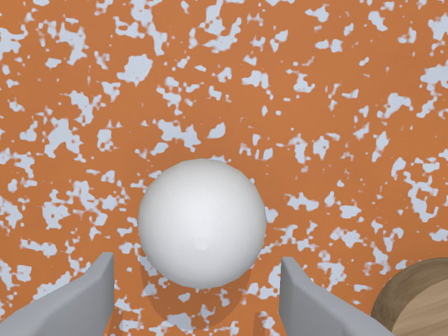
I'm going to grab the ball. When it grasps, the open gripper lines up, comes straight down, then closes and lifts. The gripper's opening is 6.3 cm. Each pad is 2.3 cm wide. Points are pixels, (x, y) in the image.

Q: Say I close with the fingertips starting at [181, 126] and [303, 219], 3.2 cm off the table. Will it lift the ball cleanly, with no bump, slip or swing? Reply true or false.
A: false
